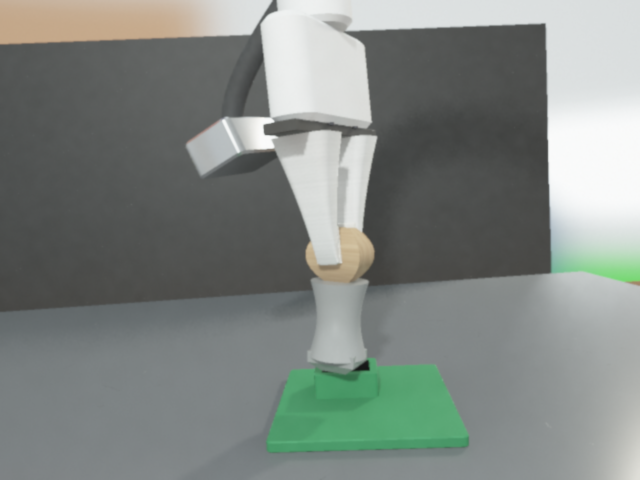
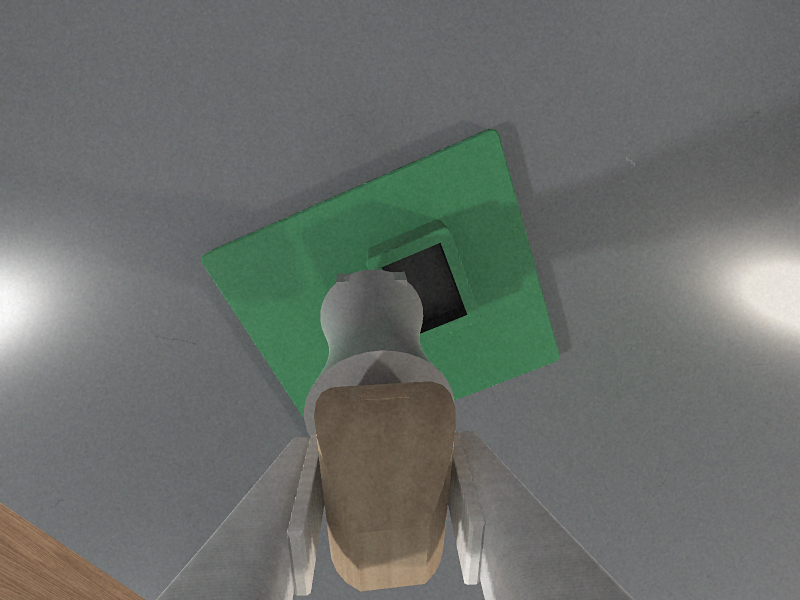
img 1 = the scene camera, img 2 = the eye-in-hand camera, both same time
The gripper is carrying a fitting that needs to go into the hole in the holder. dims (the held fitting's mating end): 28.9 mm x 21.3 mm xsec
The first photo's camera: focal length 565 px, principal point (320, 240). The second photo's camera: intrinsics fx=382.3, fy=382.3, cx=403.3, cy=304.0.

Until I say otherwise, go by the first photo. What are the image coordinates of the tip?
(337, 369)
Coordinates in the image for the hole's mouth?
(345, 366)
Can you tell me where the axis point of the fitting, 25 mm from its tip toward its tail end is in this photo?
(338, 328)
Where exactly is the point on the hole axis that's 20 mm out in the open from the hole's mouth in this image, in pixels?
(344, 334)
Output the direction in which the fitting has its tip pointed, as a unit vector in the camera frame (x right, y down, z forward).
[-0.02, 1.00, 0.09]
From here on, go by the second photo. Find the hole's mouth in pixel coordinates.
(426, 291)
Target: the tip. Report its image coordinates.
(371, 305)
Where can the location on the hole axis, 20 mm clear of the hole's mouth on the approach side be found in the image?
(434, 314)
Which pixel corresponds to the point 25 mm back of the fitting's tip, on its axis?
(374, 345)
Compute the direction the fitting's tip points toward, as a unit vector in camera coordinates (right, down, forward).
[-0.11, -0.45, 0.88]
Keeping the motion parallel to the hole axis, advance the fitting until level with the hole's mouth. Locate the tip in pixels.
(371, 301)
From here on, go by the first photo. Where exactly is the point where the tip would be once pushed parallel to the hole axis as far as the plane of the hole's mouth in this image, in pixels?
(337, 376)
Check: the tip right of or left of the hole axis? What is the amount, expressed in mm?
5.4 mm left
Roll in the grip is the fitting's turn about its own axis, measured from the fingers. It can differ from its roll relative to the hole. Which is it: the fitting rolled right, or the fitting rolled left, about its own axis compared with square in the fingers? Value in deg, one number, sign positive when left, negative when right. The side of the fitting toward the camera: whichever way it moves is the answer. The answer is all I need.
0.2
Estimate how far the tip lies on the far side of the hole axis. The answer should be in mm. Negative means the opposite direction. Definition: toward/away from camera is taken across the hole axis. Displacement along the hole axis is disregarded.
-19.0
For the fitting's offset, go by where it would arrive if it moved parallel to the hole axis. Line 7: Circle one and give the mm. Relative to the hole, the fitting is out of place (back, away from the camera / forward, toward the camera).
Forward, toward the camera, 19.0 mm
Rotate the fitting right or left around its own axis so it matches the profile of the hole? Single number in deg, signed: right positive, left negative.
22.6
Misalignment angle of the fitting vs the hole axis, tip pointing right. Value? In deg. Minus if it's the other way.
-4.7
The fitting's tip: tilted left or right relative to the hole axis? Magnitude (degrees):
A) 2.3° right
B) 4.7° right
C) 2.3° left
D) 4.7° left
D
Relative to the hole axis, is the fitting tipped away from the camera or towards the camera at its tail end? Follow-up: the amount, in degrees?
0.1° towards
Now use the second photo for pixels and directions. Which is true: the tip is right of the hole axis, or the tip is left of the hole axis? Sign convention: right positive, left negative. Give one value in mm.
-19.7
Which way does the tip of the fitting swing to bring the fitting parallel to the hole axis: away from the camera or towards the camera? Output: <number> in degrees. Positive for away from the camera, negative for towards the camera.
4.5
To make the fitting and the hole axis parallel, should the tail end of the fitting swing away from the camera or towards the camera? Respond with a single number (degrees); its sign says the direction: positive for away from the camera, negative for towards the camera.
-4.5
